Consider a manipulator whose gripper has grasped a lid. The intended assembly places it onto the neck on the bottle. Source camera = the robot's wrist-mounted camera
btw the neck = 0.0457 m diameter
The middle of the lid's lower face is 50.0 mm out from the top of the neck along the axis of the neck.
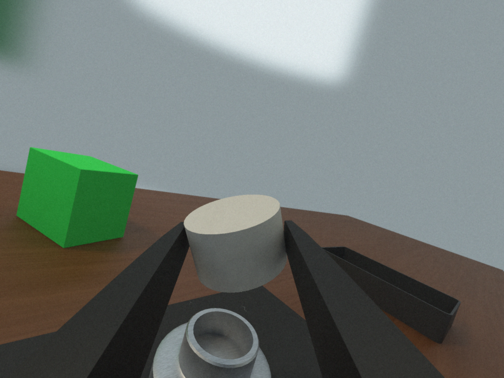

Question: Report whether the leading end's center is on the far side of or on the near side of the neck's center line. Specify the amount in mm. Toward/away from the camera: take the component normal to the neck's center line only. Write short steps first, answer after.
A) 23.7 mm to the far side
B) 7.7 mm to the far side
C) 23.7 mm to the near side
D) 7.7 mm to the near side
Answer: Leading end at (242, 260), neck at (223, 332)
Gap along the axis ≈ 50.0 mm
Pushed straight on, it lands at (218, 340)
Its miss has a component of 9.7 px to the near side
Scale that way ≈ 1.26 px/mm
Offset = 9.7 / 1.26 = 7.7 mm
Final answer: D
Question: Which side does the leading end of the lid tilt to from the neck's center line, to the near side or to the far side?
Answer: far side
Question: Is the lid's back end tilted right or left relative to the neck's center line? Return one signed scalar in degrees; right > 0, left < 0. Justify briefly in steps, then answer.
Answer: Leading end at (242, 260)
30 mm back along its center line: (232, 210)
If it were straight, that would be at (257, 209)
The difference has a component of 22.9 px left
At about 1.87 px/mm, that's 22.9 / 1.87 = 12.2 mm
Its back end leans asin(12.2 / 30) = 24° that way, so its leading end points right
Final answer: -24
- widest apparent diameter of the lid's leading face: 91 px
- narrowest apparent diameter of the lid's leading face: 52 px
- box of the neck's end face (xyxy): [188, 308, 258, 364]
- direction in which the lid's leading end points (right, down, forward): [0.17, 0.95, 0.27]
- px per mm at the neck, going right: 1.6
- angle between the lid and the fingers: 91°
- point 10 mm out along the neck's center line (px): (228, 317)
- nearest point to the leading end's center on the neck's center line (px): (246, 256)
